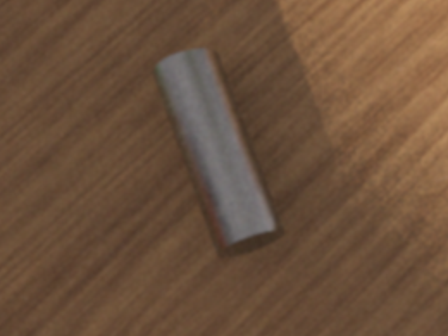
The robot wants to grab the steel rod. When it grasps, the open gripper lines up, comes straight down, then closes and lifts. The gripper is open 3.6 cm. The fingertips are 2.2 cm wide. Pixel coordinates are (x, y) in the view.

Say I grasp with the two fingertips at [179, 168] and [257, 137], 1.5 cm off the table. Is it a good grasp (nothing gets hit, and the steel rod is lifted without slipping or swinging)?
Yes
